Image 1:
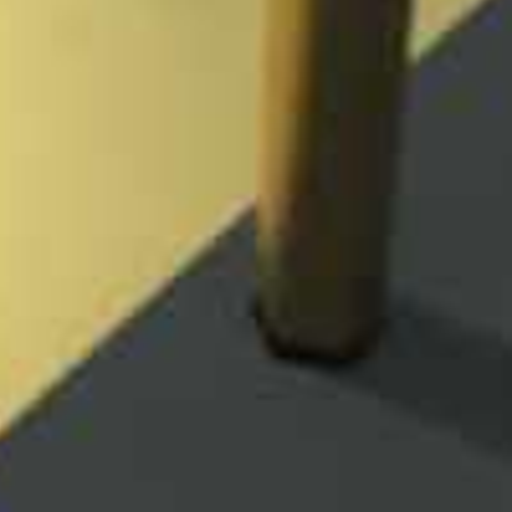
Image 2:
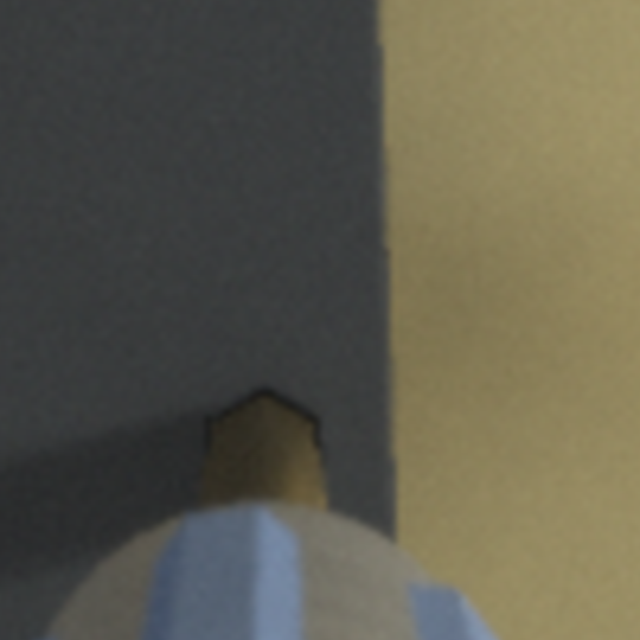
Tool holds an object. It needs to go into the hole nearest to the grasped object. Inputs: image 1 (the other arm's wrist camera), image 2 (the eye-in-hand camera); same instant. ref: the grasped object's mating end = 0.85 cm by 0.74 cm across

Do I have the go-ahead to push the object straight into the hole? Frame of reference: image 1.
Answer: Not yet. Swing the object's rear end 2° right, pivoting on its tip. Then slide it straight in.
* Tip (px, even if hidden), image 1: (320, 306)
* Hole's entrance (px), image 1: (320, 316)
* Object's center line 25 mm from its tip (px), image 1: (337, 33)
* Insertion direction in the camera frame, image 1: [-0.06, 0.62, 0.78]
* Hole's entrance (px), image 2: (263, 450)
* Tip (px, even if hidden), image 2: (262, 452)
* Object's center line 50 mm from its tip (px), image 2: (260, 626)
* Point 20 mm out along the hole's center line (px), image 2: (250, 511)
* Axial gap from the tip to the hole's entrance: 0.0012 m
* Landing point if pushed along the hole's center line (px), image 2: (263, 448)
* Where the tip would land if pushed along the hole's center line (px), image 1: (319, 317)
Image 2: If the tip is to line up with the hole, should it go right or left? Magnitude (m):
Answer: 0.0000 m
